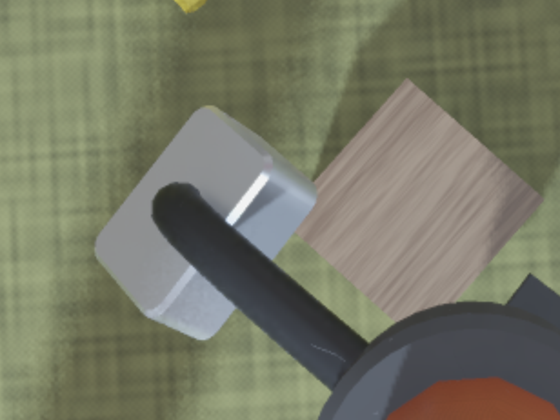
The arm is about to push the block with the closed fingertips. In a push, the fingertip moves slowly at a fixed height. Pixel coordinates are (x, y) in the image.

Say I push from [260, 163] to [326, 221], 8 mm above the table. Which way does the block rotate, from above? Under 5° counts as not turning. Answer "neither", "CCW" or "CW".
CCW
